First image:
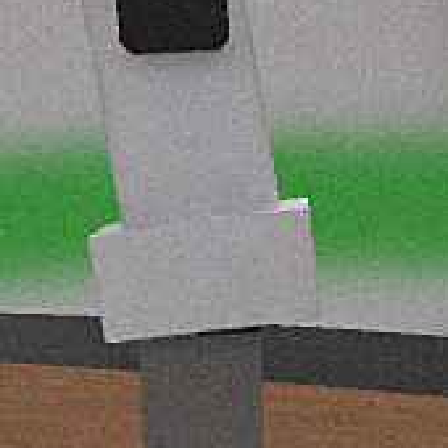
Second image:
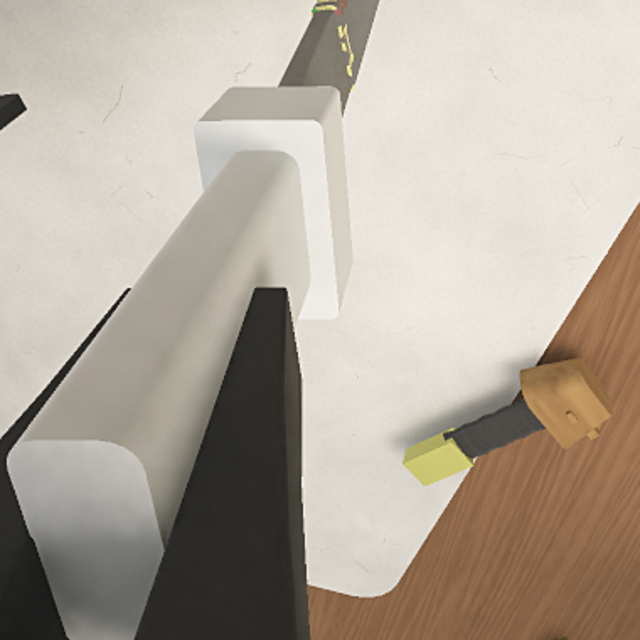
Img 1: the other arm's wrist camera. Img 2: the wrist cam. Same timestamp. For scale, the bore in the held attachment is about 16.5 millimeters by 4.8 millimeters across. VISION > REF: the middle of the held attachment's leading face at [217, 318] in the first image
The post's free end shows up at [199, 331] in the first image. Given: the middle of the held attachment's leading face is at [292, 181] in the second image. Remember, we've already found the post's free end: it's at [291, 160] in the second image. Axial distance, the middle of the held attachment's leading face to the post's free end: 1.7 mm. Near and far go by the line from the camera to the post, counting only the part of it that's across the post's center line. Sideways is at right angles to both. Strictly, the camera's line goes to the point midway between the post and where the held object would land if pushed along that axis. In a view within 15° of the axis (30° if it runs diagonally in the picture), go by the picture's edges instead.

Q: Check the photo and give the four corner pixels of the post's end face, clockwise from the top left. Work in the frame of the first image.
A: [139, 330], [259, 326], [261, 332], [138, 336]
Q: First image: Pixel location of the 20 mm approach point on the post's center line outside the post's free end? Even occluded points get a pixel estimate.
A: [192, 171]
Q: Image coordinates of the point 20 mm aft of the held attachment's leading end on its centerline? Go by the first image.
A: [192, 159]
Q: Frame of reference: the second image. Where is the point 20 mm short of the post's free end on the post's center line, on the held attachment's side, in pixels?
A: [258, 246]
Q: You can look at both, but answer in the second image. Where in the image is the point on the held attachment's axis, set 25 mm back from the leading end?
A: [242, 278]
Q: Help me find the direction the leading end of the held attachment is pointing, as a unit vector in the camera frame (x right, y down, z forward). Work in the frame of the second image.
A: [0.03, -0.43, 0.90]
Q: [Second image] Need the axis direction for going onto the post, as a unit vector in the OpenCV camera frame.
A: [0.02, -0.52, 0.85]
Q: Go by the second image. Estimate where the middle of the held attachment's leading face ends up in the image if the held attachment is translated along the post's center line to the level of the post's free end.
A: [295, 174]
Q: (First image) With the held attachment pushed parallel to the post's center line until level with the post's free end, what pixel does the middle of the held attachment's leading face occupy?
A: [217, 331]
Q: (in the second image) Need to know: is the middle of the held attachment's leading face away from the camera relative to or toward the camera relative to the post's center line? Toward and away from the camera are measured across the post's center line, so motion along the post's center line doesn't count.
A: Away
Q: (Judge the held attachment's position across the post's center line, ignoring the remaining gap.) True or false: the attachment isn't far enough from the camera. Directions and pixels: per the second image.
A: False
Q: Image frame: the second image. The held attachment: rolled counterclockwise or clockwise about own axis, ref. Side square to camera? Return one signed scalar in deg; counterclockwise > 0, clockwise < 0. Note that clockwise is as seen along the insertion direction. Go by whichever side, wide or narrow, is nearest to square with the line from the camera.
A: +30
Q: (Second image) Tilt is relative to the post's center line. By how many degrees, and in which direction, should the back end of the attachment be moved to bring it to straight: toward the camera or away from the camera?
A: 6°, away from the camera
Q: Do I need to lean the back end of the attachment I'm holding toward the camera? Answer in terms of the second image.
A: No.
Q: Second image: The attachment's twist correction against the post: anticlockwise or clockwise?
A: The twist correction is anticlockwise.
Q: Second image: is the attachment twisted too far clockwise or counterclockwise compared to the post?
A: clockwise
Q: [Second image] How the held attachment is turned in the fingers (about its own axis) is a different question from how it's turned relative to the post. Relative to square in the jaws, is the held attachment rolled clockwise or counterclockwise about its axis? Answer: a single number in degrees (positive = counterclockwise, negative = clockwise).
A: 0
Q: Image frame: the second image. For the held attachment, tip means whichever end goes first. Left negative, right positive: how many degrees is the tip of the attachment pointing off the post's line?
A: 3°
